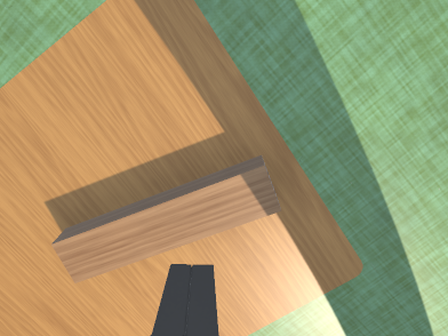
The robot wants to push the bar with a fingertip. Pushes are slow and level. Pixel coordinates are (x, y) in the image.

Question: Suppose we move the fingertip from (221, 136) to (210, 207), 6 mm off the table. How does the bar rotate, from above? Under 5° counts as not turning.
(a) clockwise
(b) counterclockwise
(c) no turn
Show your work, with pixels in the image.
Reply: In the image, it goes mostly down.
The center of mass is at (166, 220). Projected to the push's height, it's at (168, 216).
The push's line passes right of the center of mass.
Pushing down, right of the center of mass, turns it clockwise.
Answer: a
